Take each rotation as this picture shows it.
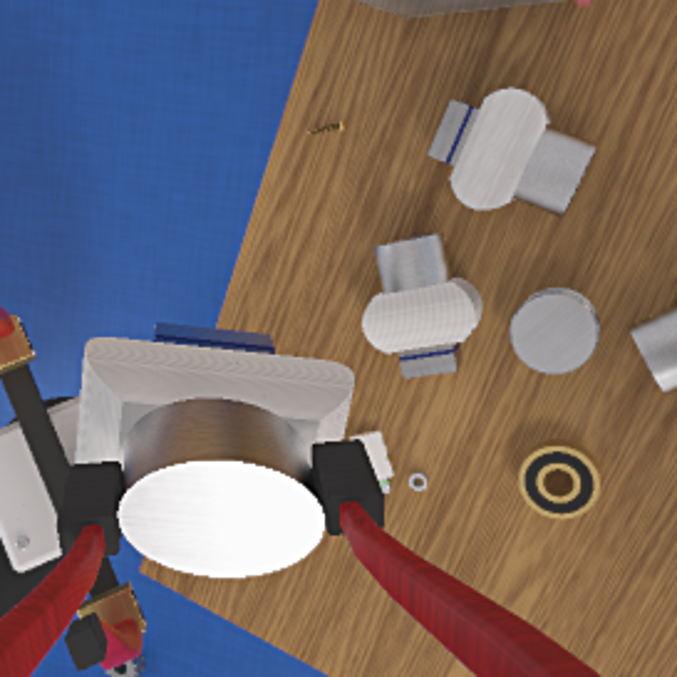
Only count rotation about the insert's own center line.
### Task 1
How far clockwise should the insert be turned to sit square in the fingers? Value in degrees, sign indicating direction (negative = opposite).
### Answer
-12
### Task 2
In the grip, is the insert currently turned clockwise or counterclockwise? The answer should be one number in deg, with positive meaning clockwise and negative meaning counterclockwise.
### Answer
12
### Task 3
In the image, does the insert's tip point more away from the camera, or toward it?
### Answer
Away
